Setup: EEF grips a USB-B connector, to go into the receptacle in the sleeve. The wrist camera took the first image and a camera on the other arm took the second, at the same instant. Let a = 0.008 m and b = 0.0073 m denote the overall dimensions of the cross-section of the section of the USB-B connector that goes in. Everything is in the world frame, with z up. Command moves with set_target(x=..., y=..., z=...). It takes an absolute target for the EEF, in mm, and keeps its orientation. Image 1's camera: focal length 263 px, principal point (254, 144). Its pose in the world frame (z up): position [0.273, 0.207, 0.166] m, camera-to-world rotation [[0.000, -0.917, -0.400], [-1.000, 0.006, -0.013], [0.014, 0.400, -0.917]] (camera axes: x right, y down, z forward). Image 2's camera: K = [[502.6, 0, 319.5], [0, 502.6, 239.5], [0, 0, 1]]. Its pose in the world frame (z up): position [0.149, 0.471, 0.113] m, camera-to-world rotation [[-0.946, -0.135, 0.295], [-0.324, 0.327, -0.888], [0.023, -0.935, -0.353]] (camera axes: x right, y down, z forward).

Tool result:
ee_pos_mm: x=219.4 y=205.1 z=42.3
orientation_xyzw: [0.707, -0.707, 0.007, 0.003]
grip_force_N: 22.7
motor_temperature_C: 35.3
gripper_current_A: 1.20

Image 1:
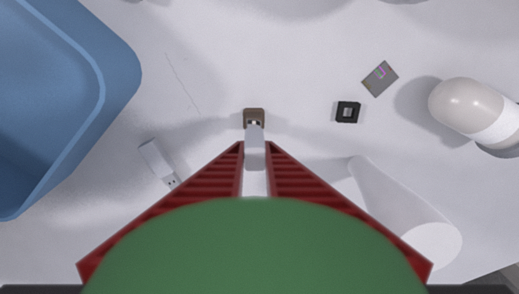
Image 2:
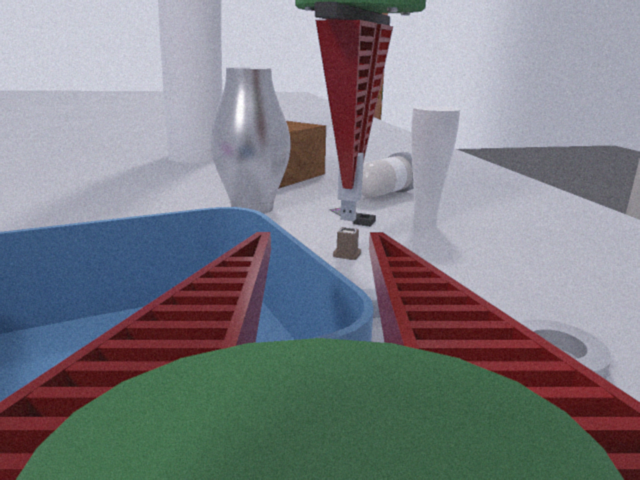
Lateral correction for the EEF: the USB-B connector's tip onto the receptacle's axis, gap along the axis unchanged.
set_target(x=219.4, y=205.0, z=42.3)
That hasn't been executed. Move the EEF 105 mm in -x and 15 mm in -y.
set_target(x=114.4, y=190.1, z=42.3)
